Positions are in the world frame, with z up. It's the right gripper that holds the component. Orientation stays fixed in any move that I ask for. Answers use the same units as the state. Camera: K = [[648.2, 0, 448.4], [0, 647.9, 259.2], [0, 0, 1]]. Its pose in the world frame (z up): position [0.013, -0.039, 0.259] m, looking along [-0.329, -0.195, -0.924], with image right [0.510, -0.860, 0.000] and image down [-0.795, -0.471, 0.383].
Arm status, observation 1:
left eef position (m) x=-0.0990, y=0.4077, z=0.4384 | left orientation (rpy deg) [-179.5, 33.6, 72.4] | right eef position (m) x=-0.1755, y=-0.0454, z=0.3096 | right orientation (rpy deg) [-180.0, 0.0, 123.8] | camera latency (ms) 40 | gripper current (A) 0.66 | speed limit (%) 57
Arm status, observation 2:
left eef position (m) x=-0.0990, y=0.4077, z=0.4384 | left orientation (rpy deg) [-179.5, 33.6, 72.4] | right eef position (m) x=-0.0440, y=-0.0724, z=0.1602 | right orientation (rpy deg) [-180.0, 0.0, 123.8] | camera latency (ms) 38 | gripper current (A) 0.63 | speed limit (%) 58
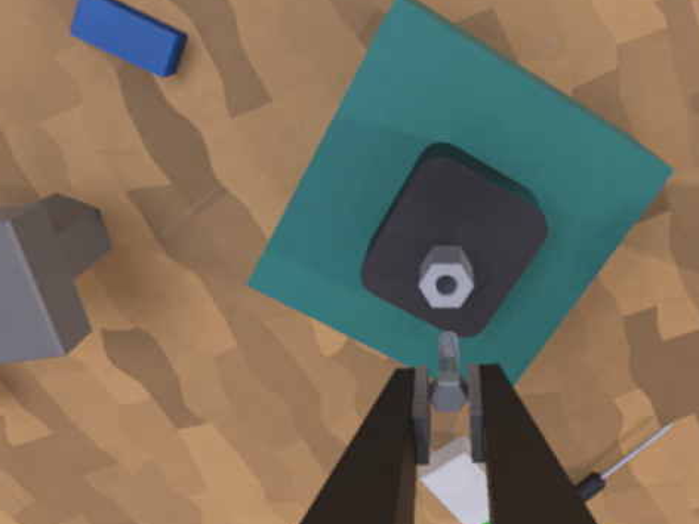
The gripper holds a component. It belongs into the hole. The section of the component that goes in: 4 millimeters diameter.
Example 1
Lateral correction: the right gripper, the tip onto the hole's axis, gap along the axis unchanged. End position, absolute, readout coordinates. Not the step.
x=-0.0446, y=-0.0721, z=0.1602
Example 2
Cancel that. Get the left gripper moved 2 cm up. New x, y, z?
x=-0.0990, y=0.4077, z=0.4584
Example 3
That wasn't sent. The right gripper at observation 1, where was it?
x=-0.1755, y=-0.0454, z=0.3096
